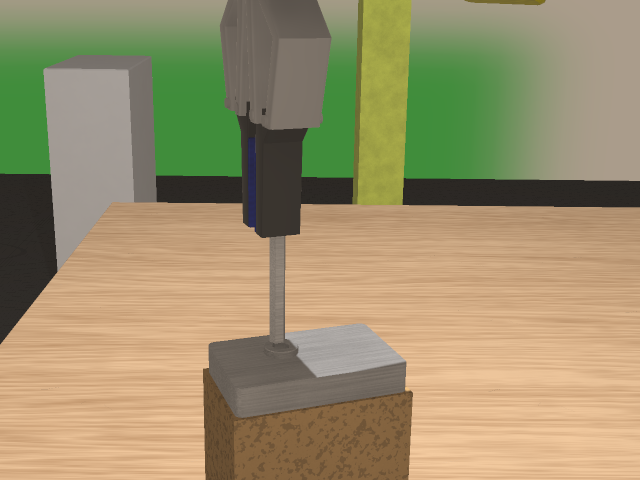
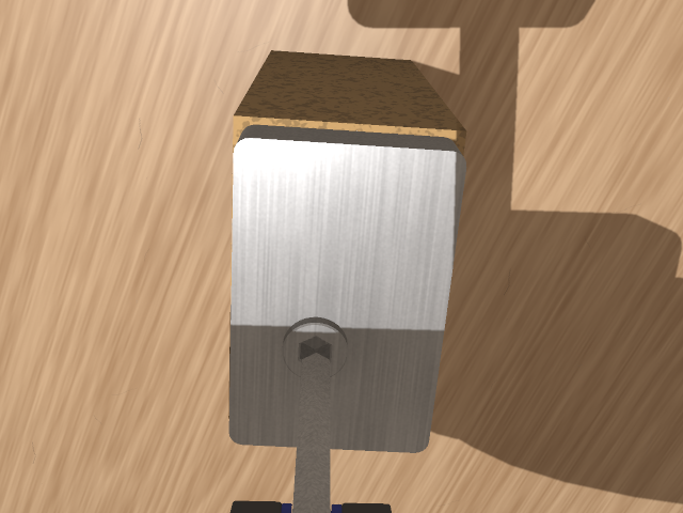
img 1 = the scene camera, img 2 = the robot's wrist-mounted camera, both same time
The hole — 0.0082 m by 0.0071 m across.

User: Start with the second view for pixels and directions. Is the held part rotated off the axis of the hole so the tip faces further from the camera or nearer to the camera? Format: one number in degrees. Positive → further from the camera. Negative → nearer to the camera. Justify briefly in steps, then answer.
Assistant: If it were straight, the held part would be seen about 31° from end-on
It's seen about 31° from end-on
Its back end leans 31 - 31 = 0°
So: 0
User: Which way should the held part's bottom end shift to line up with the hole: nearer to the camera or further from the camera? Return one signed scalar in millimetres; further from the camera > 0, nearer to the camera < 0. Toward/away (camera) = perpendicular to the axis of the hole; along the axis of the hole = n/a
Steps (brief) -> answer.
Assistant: The second view: tip at x=315, y=365, hole at x=315, y=352
The first view: tip at x=277, y=341, hole at x=281, y=345
Let g be the gap along the axis, d the offset away from the second view's camera, and s the offset to the right in the second view
s ≈ 0.3 mm
In the second view it looks 2.9 mm out along the axis: 0.49 g + 0.87 d = 2.9
In the first view it looks 1.8 mm out along the axis: 0.92 g - 0.14 d - 0.37 s = 1.8
Solving: g = 2.4 mm, d = 2.0 mm
So: -2.0
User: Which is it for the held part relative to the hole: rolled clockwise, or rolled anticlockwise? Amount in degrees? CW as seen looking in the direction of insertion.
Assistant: 2° anticlockwise
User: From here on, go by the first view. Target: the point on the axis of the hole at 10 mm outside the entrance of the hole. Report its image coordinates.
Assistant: x=281, y=324
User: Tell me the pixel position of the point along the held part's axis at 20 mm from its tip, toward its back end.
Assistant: x=277, y=299
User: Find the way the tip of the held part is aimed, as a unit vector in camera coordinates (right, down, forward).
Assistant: [-0.02, 0.96, 0.29]
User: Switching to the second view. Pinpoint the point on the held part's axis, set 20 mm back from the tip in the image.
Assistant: x=314, y=414
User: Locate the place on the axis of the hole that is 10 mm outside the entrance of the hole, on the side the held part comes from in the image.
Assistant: x=314, y=375
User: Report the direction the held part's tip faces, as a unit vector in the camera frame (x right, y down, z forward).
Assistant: [-0.02, -0.38, 0.93]
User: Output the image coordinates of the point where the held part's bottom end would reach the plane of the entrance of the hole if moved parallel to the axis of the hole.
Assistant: x=316, y=360
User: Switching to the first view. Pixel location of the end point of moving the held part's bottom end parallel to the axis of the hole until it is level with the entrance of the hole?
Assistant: x=277, y=346
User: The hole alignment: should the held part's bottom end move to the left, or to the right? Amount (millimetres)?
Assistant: 1.8 mm right
